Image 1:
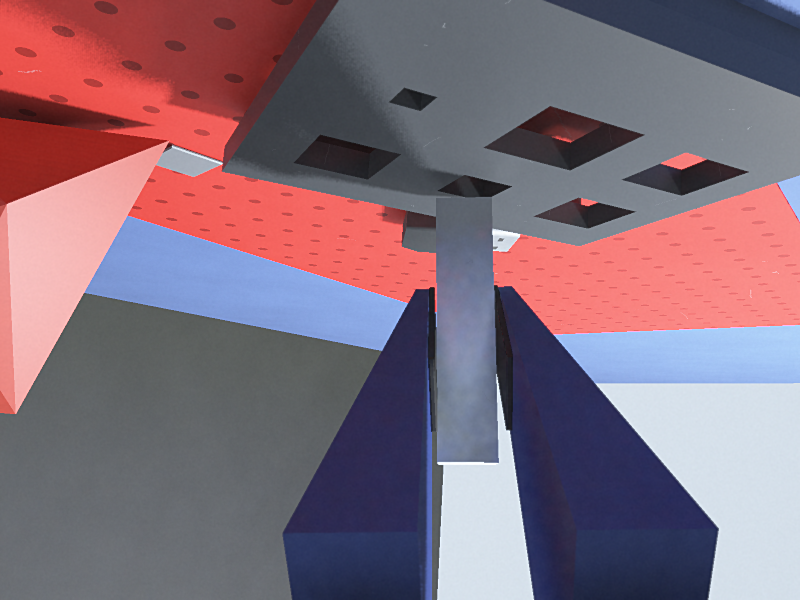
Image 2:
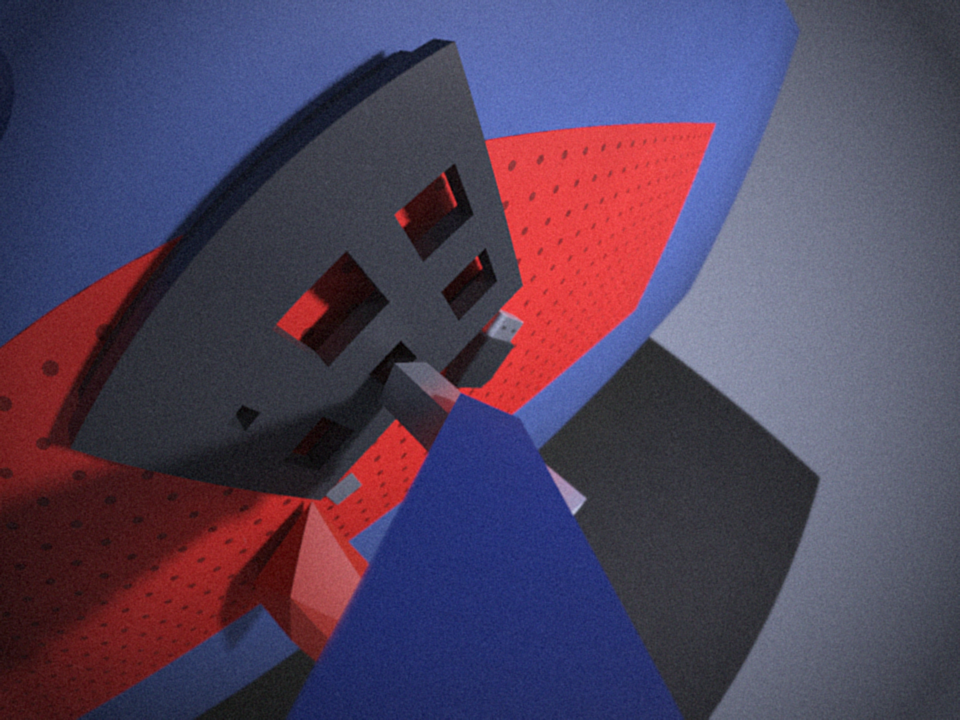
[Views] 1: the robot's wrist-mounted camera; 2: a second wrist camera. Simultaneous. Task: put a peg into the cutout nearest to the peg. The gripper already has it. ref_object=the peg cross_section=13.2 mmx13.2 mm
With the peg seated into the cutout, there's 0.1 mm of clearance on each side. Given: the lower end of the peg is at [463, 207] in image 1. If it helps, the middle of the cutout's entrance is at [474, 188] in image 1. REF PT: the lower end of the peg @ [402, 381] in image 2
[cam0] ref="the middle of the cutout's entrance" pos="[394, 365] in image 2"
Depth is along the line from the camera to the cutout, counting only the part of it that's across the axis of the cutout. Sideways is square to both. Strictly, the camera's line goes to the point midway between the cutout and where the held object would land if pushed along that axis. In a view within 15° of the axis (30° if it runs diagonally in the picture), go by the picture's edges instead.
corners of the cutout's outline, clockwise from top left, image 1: [437, 190], [464, 174], [512, 186], [482, 201]
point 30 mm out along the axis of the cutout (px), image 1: [469, 308]
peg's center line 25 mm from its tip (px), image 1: [464, 306]
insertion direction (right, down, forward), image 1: [0.06, -0.98, 0.19]
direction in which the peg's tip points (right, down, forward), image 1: [0.01, -0.97, 0.26]
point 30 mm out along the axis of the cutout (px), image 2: [462, 432]
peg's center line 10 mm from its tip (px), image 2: [423, 401]
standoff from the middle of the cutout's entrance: 4.6 mm
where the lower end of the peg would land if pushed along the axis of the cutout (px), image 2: [393, 371]
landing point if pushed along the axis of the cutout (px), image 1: [464, 190]
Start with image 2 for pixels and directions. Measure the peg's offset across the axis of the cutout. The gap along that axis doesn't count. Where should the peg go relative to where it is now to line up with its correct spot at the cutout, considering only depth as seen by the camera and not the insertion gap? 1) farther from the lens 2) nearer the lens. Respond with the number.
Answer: 2
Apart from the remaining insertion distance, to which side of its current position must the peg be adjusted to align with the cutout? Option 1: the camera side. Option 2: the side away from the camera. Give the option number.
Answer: 1
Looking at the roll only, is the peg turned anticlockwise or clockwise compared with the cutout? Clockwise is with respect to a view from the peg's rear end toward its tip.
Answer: anticlockwise
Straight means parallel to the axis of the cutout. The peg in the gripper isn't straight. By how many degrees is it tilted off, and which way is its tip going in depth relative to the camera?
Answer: 5°, tip away from the camera
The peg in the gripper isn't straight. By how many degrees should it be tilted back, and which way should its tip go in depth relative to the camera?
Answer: 5°, tip toward the camera
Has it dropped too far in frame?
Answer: Yes
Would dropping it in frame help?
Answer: No
